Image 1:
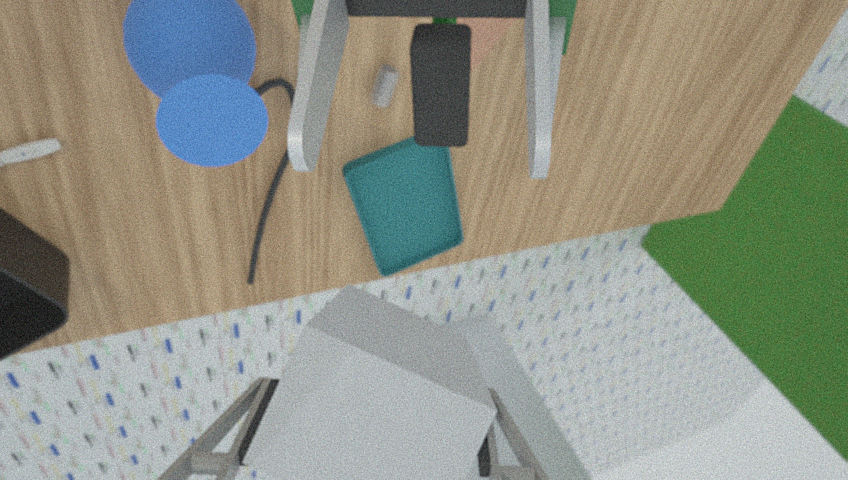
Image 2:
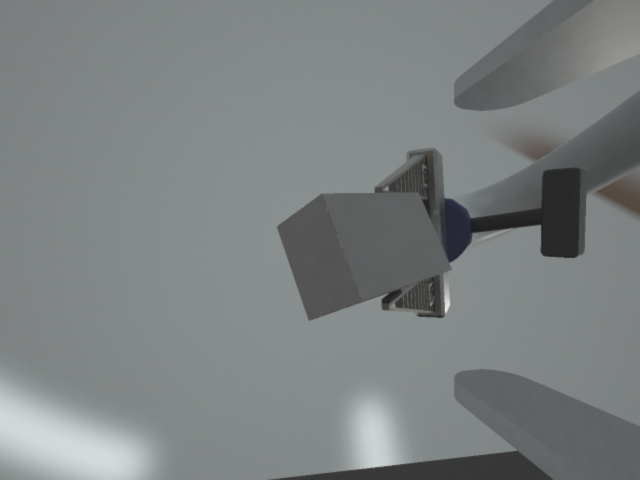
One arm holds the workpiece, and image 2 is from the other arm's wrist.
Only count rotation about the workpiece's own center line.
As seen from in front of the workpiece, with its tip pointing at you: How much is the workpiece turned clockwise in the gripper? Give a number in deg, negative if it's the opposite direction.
-22
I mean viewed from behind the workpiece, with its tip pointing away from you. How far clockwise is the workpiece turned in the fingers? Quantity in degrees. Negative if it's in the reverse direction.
22
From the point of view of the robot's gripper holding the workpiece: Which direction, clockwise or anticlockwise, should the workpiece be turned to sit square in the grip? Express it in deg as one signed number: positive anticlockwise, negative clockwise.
22
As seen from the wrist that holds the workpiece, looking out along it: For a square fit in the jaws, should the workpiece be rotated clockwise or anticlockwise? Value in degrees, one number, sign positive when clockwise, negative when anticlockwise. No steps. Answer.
-22
